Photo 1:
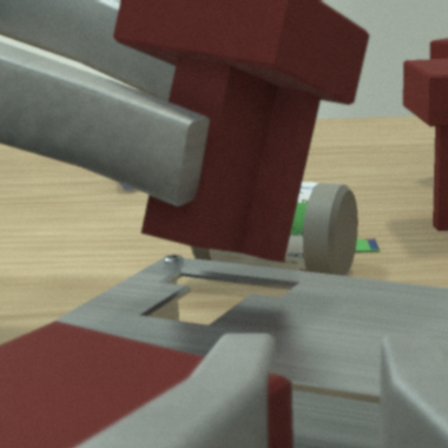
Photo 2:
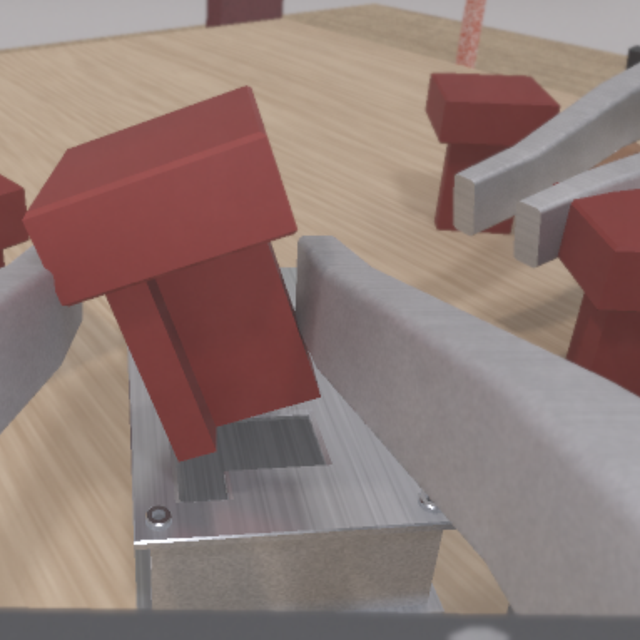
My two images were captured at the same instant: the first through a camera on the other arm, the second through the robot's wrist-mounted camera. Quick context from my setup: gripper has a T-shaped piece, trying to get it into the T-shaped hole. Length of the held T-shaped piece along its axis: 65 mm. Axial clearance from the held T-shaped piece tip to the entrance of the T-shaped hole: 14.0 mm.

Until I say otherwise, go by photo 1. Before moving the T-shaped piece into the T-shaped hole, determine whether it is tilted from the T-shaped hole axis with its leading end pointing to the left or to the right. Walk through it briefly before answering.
Leading end at [201, 244]
50 mm back along its center line: [241, 55]
If it were straight, that would be at [189, 49]
The difference has a component of 53.4 px to the right
At about 3.98 px/mm, that's 53.4 / 3.98 = 13.4 mm
Its rear end leans asin(13.4 / 50) = 16° that way, so its leading end points to the left
So: left
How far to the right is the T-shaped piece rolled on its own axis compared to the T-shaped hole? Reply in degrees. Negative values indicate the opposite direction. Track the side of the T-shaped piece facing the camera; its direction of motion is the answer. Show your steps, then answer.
Across its leading end, its midline runs from [149, 231] to [254, 258]
Matched to the T-shaped hole, that would run from [146, 231] to [257, 259]
So it's rolled about 5° to the left
So: -5
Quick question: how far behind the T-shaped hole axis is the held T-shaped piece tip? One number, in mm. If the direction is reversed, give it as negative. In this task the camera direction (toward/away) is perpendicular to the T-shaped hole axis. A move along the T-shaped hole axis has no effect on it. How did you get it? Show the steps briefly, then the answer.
Photo 1: leading end at [201, 244], T-shaped hole at [208, 296]
Photo 2: leading end at [247, 397], T-shaped hole at [246, 439]
Let g be the gap along the axis, d the offset away from photo 1's camera, and s the offset to the right in photo 1
s ≈ -1.0 mm
In photo 1 it looks 13.6 mm out along the axis: 0.94 g + 0.34 d = 13.6
In photo 2 it looks -0.2 mm across the axis (right is positive): -0.77 d - 0.64 s = -0.2
Solving: g = 14.1 mm, d = 1.1 mm
So: 1.1
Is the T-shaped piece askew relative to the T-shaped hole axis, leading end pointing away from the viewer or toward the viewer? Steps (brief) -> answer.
If it were straight, the T-shaped piece would be seen about 73° from end-on
It's seen about 87° from end-on
Its rear end leans 87 - 73 = 14° away from the viewer, so its leading end points toward the viewer
So: toward
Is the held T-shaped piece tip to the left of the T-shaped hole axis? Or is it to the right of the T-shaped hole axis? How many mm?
left, 1.0 mm
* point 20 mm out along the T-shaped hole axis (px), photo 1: [203, 223]
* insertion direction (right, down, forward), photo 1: [0.02, 0.93, 0.38]
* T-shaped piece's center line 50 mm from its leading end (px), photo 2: [173, 207]
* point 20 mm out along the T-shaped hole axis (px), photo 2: [249, 373]
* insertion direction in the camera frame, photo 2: [0.00, 0.89, 0.45]
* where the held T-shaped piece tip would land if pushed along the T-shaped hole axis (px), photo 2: [245, 443]
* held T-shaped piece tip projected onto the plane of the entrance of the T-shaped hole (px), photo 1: [204, 295]
